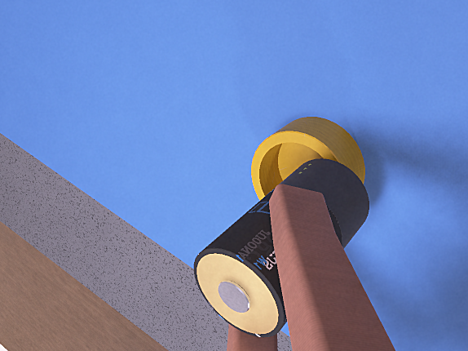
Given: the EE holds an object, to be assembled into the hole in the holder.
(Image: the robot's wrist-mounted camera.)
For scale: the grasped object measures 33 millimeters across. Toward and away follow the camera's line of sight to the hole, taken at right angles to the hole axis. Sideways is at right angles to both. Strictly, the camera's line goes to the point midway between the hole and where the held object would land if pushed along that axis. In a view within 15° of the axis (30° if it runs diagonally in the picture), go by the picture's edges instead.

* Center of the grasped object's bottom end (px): (328, 197)
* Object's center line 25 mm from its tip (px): (296, 231)
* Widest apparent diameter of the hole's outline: 87 px
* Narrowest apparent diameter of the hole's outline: 70 px
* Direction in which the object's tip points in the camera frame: [0.58, -0.54, 0.62]
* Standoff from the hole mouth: 1.1 mm
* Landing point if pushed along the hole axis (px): (329, 196)
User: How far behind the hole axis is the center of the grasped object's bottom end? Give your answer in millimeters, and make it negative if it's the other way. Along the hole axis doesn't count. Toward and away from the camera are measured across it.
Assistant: -7.6
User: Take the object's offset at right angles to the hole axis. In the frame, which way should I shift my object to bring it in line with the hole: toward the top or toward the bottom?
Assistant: top
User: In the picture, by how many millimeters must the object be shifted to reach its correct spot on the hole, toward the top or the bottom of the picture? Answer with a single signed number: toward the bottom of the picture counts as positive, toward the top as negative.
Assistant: -12.7 mm
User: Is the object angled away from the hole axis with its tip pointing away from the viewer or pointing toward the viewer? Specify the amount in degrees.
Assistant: 3.5° toward
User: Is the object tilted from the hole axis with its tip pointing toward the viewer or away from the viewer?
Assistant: Toward
